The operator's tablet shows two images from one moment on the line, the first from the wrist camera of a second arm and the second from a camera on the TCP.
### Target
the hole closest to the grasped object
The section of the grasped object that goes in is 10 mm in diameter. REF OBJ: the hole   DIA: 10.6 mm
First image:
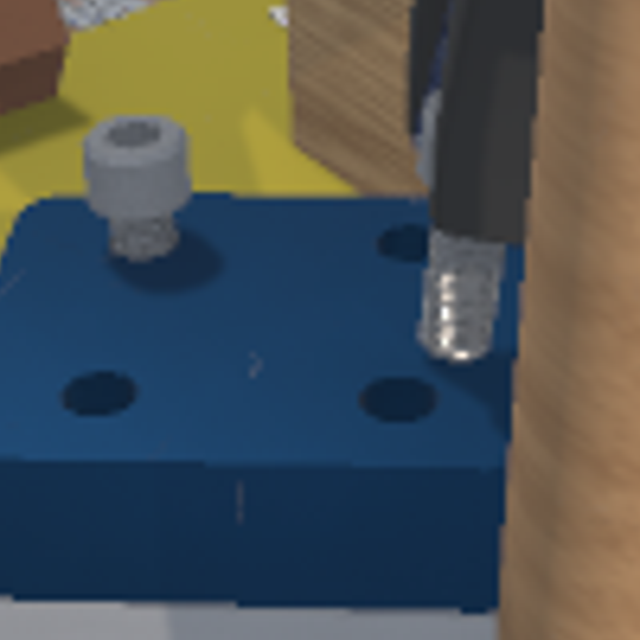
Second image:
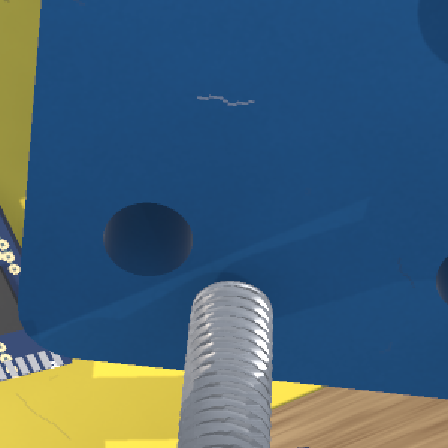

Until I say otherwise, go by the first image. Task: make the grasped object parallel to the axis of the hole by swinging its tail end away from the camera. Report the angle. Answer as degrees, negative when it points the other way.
2

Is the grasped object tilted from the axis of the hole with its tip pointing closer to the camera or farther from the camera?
farther

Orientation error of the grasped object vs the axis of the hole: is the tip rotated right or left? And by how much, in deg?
left, 6 deg

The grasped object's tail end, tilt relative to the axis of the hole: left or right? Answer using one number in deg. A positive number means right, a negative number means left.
6

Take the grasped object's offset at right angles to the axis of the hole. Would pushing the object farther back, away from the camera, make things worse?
Yes

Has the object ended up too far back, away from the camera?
Yes

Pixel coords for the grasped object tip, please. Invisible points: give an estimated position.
(454, 341)

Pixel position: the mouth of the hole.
(399, 399)

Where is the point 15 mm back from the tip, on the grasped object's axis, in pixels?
(467, 249)

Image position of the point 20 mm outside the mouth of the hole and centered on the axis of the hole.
(397, 270)

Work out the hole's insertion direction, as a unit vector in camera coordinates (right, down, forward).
[0.04, 0.75, 0.66]

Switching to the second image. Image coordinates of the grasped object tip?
(232, 309)

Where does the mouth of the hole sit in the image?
(148, 240)

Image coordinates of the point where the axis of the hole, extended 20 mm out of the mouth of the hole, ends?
(136, 356)

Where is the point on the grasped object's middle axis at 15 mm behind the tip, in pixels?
(226, 409)

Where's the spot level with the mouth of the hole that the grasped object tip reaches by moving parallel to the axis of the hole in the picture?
(232, 298)

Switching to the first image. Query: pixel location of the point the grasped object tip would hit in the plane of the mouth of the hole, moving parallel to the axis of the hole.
(454, 353)

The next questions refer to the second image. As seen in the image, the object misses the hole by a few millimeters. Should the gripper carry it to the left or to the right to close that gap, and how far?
To the left, 10.3 mm
